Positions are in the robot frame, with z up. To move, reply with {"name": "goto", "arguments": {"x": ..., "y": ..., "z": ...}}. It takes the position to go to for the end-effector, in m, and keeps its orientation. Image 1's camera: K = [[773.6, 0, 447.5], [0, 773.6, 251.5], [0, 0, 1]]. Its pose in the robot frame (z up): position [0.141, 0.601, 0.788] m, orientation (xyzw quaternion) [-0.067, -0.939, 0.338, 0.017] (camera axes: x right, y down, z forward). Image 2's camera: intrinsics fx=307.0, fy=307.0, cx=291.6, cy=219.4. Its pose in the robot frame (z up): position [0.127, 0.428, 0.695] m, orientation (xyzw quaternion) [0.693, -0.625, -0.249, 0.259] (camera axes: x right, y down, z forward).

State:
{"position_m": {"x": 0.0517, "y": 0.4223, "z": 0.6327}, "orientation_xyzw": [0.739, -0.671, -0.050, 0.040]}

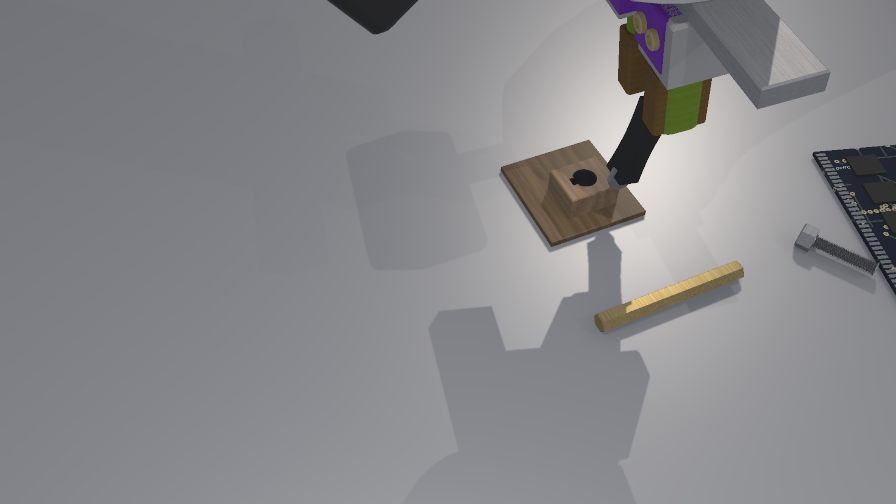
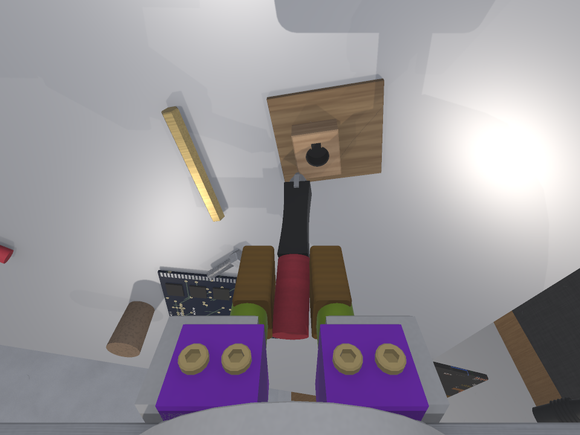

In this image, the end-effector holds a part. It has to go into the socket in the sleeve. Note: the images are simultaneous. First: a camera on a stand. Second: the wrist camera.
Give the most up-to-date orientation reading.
[0.739, -0.671, -0.050, 0.040]

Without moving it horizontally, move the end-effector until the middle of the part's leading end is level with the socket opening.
{"name": "goto", "arguments": {"x": 0.0517, "y": 0.4223, "z": 0.6321}}
